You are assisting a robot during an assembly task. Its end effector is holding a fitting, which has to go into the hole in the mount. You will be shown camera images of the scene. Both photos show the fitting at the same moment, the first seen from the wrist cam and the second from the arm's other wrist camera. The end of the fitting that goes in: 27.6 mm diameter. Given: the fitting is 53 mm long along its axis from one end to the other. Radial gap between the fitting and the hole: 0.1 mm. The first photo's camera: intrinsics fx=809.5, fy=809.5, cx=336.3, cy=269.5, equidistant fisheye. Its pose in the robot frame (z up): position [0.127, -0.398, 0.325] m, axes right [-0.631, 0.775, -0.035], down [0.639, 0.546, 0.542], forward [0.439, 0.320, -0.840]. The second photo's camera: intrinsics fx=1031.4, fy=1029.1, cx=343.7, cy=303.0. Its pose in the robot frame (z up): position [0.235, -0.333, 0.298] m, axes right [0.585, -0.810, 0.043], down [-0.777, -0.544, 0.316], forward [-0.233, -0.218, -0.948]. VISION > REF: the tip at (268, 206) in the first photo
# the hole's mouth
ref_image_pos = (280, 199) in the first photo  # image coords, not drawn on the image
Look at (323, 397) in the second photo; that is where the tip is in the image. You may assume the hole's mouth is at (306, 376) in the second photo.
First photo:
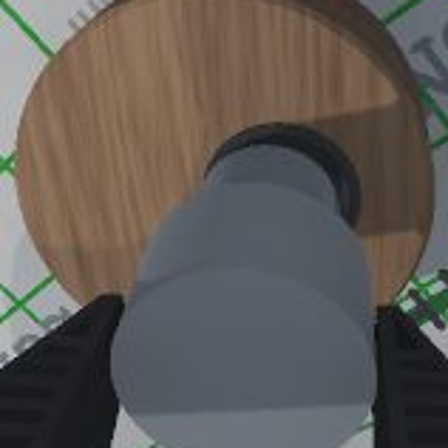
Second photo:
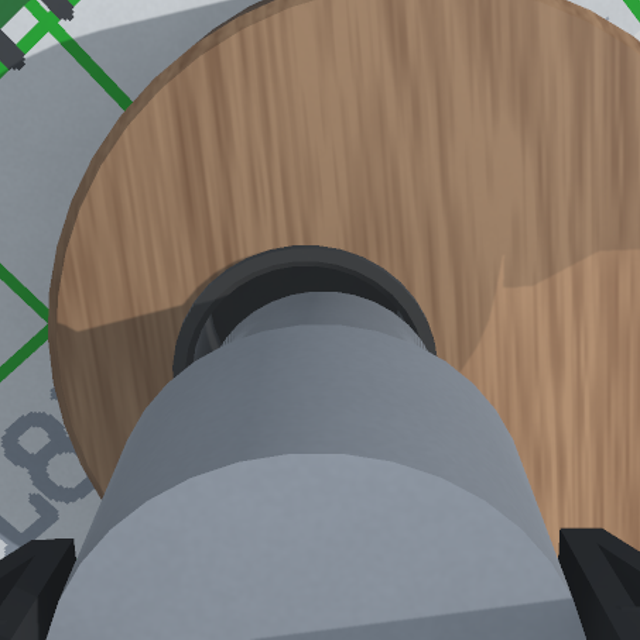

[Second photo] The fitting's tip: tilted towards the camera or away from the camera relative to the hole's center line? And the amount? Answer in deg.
0 degrees
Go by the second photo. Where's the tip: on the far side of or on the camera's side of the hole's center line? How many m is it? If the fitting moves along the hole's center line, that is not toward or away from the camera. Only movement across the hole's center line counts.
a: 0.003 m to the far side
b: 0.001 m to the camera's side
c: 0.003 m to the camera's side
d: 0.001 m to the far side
d
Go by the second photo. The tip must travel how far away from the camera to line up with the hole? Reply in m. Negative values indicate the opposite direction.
-0.001
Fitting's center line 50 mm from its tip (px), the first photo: (243, 370)
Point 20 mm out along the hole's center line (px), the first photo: (270, 251)
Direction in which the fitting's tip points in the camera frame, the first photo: [0.00, -0.54, 0.84]
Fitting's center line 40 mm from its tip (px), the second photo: (319, 594)
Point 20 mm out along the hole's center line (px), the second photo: (307, 449)
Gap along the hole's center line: 0.005 m
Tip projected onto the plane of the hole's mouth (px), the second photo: (322, 382)
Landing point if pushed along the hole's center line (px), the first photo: (271, 195)
